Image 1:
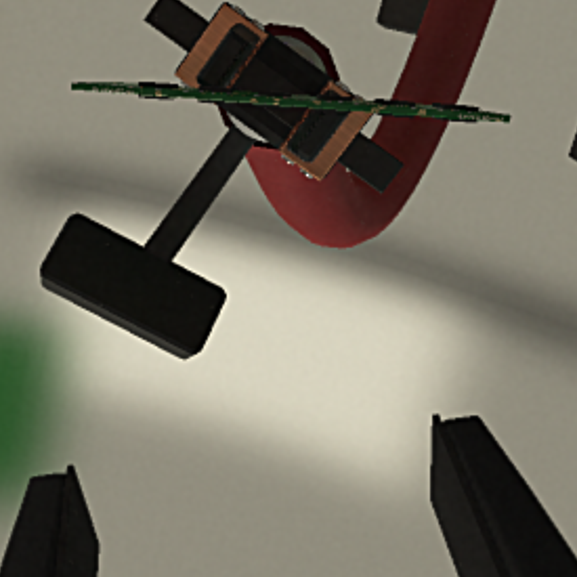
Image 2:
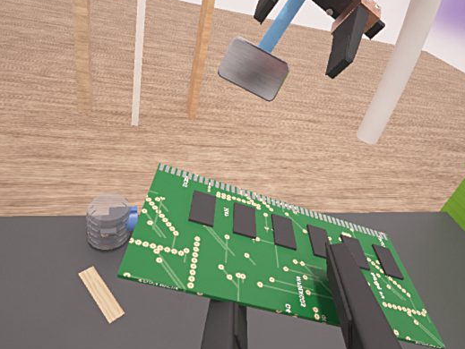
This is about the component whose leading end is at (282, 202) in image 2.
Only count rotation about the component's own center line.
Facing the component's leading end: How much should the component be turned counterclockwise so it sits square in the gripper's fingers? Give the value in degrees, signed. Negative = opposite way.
-32
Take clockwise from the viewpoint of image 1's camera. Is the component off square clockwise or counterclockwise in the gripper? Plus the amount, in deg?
counterclockwise, 32°
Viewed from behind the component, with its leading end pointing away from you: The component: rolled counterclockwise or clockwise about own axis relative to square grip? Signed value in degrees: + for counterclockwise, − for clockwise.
-32
